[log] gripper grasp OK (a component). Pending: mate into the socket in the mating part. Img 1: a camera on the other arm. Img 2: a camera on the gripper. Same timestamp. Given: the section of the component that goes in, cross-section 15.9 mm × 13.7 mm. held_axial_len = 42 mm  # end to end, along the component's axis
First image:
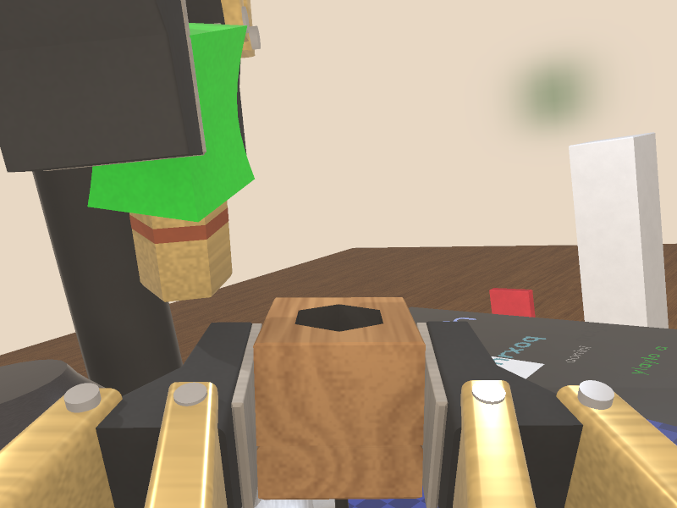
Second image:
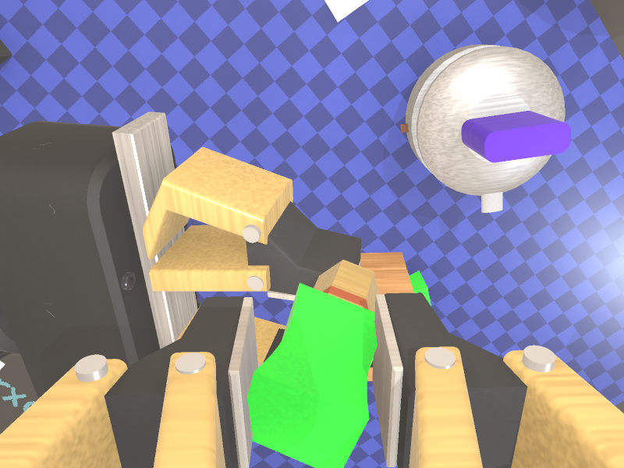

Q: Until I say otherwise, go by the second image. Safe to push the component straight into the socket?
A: No. Swing the component's tail end 17 degrees right, pivoting on its tip. Twist it 16 degrees counterclockwise, as seen from its tail end. Shift the component 27.3 mm away from the camera. Then slide it straight in.
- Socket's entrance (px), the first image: [339, 316]
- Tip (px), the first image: [187, 281]
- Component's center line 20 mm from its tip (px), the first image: [175, 173]
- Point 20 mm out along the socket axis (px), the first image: [338, 210]
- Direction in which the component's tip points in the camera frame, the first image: [-0.02, 0.89, 0.45]
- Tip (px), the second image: [350, 285]
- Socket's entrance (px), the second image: [360, 346]
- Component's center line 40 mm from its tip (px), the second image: [301, 418]
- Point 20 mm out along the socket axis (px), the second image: [367, 402]
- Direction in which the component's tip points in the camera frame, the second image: [0.28, -0.51, 0.81]
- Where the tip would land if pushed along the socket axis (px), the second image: [348, 267]
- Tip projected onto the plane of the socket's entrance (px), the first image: [189, 323]
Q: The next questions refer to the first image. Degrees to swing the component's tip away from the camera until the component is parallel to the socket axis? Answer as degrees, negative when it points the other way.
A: -17
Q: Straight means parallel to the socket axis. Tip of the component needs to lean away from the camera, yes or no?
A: No
